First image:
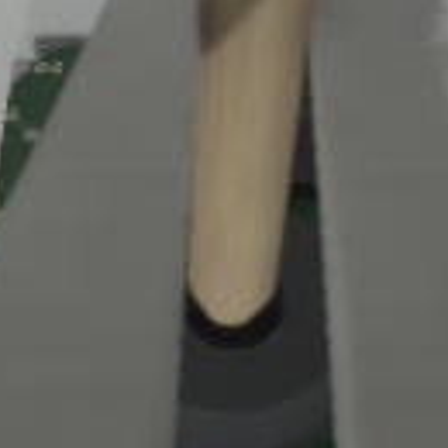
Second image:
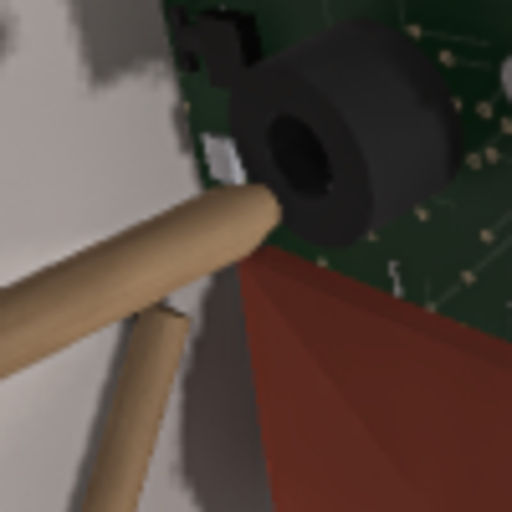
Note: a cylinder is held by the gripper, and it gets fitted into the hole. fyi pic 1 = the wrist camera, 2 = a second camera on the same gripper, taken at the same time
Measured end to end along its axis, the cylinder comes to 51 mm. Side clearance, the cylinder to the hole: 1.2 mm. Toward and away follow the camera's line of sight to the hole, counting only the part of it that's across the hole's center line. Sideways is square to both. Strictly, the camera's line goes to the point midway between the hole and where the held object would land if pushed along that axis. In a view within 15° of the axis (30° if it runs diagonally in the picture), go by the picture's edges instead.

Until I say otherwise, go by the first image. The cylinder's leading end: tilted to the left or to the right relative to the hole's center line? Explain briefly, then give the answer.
Leading end at (230, 300)
30 mm back along its center line: (246, 117)
If it were straight, that would be at (225, 114)
The difference has a component of 20.8 px to the right
At about 12.91 px/mm, that's 20.8 / 12.91 = 1.6 mm
Its back end leans asin(1.6 / 30) = 3° that way, so its leading end points to the left
=> left

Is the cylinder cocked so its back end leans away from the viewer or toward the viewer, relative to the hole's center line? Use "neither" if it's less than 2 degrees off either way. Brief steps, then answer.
Leading end at (230, 300)
30 mm back along its center line: (246, 117)
If it were straight, that would be at (225, 114)
The difference has a component of 3.3 px toward the viewer
At about 10.75 px/mm, that's 3.3 / 10.75 = 0.3 mm
Its back end leans asin(0.3 / 30) = 1° that way, so its leading end points away from the viewer
=> neither

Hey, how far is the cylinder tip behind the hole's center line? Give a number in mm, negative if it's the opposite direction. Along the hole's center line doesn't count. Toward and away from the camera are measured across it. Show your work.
The first image: leading end at (230, 300), hole at (234, 300)
The second image: leading end at (263, 204), hole at (296, 156)
Let g be the gap along the axis, d the offset away from the first image's camera, and s the offset to the right in the first image
s ≈ -0.4 mm
In the first image it looks 0.0 mm out along the axis: 0.47 g + 0.88 d = 0.0
In the second image it looks 5.7 mm out along the axis: 0.82 g + 0.5 d - 0.27 s = 5.7
Solving: g = 10.1 mm, d = -5.4 mm
=> -5.4

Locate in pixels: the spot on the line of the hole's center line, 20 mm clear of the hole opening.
(231, 192)

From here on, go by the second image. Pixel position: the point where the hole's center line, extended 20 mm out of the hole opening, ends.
(163, 228)

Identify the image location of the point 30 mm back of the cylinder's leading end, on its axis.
(37, 315)

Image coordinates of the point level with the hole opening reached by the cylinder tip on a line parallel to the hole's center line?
(329, 167)

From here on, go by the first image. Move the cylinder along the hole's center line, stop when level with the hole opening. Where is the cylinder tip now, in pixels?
(231, 350)

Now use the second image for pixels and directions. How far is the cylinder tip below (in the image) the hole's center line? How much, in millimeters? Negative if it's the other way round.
+2.9

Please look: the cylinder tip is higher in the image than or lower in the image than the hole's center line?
lower
